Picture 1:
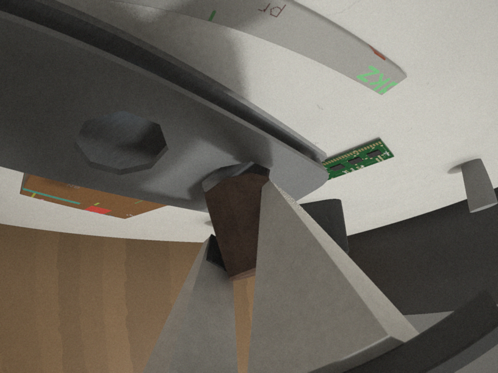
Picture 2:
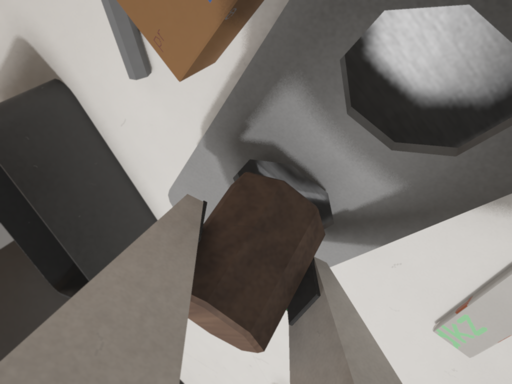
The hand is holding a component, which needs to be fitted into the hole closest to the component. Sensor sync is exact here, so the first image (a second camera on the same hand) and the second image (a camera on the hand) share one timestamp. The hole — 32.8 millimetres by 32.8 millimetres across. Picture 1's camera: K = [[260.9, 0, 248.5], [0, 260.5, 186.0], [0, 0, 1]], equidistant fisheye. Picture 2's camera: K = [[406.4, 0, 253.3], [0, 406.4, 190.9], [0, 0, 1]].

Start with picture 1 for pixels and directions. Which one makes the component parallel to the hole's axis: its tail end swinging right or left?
Left

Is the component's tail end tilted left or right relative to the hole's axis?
Right

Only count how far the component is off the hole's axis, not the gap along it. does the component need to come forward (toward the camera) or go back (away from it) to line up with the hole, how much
back, 0.7 mm

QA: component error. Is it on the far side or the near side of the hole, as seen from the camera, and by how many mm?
Near side, 0.7 mm

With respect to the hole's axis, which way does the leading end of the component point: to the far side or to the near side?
Near side

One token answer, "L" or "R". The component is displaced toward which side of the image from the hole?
L

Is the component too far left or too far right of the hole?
left
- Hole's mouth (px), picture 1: (236, 183)
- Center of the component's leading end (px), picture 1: (236, 189)
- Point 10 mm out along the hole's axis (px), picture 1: (241, 201)
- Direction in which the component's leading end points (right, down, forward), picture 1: [-0.31, -0.87, 0.38]
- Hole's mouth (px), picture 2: (282, 200)
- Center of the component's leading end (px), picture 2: (278, 206)
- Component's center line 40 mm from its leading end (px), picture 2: (208, 320)
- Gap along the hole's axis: 3.5 mm
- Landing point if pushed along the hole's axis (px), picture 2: (283, 198)
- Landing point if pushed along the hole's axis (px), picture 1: (234, 183)
